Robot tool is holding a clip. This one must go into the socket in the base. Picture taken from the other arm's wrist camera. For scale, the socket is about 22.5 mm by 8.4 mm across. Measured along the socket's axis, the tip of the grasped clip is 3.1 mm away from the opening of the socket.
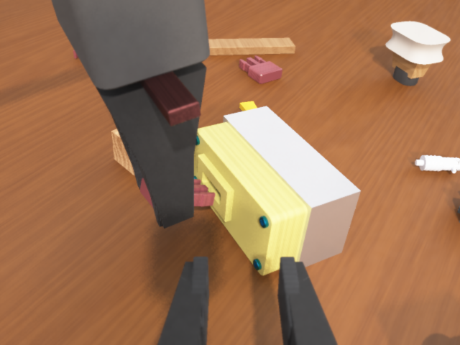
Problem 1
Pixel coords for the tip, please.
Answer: x=206, y=192

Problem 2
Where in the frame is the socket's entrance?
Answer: x=211, y=188

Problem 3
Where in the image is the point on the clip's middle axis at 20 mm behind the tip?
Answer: x=173, y=193

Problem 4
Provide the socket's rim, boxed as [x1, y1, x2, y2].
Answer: [201, 170, 221, 206]

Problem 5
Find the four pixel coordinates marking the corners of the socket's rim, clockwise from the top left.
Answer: x=202, y=170, x=221, y=194, x=220, y=206, x=201, y=182

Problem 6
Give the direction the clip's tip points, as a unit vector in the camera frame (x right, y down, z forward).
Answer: [0.84, -0.01, 0.54]

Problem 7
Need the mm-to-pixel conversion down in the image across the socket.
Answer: 1.8

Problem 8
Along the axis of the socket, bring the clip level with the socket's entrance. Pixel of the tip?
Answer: x=211, y=190

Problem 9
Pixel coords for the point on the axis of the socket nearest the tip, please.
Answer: x=206, y=189

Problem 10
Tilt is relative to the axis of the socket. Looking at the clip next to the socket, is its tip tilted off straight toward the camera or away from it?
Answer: Its tip is tilted off away from the camera.

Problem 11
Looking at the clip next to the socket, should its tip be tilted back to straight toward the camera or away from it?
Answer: Its tip should be tilted back toward the camera.

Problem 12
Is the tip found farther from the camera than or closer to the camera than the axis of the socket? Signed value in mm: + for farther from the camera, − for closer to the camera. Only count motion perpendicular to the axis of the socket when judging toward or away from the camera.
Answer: +1

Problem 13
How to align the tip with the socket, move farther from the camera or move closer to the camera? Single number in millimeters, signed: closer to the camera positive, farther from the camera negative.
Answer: +1

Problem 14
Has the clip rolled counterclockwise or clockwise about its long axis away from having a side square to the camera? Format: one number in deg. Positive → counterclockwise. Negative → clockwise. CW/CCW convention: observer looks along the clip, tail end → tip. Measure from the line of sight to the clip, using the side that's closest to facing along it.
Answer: -27

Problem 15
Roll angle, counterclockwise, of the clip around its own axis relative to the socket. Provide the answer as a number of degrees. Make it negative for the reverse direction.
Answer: +11

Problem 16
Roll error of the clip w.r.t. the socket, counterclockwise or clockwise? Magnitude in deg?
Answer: 11° counterclockwise

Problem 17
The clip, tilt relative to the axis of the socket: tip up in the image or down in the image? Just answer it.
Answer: Down

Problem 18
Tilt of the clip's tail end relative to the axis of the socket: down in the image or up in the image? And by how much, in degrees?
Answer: 13° up

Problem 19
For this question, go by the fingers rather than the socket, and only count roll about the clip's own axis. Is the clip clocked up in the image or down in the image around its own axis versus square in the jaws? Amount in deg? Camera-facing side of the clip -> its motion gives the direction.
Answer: 11° up
